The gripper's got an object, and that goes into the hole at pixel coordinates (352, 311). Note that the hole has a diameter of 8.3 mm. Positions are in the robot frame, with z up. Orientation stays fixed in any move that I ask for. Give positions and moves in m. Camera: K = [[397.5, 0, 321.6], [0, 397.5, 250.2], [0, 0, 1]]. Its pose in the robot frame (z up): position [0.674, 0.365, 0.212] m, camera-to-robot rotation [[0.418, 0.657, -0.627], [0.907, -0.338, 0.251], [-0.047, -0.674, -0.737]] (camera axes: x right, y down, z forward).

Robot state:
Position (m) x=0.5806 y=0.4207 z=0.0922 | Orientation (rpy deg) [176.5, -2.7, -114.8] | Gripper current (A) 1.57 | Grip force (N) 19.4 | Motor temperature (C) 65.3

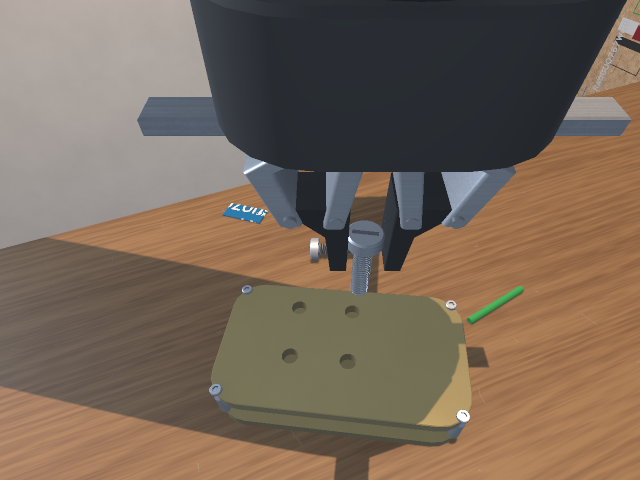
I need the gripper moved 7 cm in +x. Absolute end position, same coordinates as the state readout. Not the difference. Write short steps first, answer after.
Now at x=0.5806 y=0.4207 z=0.0922
Move by x=0.0700 y=0.0000 z=0.0000
x: 0.5806 + 0.0700 = 0.6506
y: 0.4207 + 0.0000 = 0.4207
z: 0.0922 + 0.0000 = 0.0922
Answer: x=0.6506 y=0.4207 z=0.0922

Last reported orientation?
[176.5, -2.7, -114.8]

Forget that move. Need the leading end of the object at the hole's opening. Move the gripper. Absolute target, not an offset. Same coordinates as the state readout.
x=0.5674 y=0.4247 z=0.0533
